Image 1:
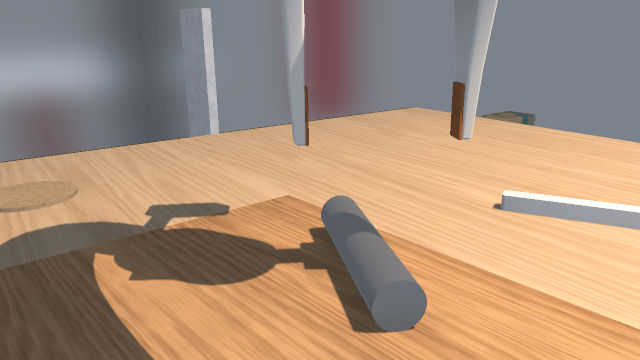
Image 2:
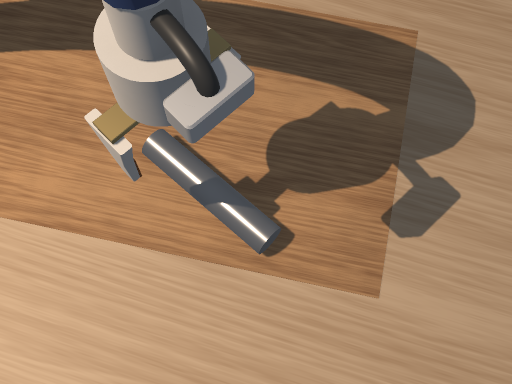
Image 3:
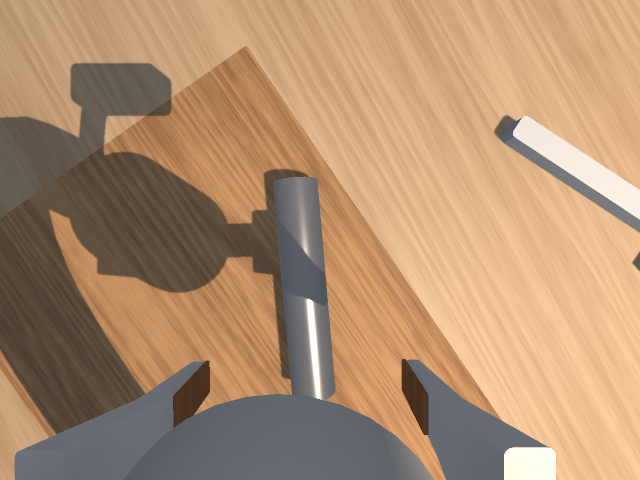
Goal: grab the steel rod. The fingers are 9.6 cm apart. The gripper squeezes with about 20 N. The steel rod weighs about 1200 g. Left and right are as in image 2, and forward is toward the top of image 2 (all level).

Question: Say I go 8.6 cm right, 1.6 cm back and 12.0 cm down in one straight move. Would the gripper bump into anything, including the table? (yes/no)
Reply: yes
